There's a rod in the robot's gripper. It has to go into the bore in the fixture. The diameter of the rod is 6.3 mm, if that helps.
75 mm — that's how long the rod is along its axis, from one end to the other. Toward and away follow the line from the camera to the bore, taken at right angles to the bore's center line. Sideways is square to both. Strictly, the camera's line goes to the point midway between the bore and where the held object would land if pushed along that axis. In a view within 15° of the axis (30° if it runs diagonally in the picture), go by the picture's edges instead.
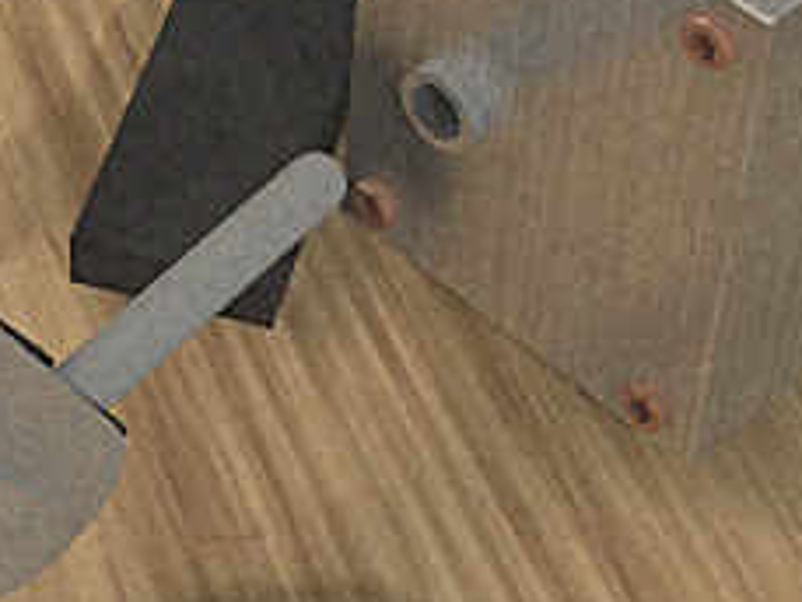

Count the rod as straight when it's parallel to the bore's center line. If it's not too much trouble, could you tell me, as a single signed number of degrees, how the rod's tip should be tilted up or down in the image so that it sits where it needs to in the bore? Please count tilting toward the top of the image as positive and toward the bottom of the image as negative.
-6°
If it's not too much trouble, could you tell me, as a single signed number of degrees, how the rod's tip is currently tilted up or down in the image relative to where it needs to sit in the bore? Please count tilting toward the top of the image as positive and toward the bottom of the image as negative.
+6°
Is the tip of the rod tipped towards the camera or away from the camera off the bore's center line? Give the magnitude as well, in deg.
4° away
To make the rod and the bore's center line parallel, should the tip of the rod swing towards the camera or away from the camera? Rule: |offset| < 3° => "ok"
Towards
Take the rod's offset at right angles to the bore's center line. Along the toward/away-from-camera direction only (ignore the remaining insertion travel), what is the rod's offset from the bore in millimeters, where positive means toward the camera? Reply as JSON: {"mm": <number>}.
{"mm": -12}
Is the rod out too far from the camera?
Yes
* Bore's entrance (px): (435, 111)
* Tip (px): (334, 166)
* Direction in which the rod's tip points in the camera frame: [0.67, -0.49, 0.56]
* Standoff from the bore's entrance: 6 mm
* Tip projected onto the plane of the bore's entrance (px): (377, 137)
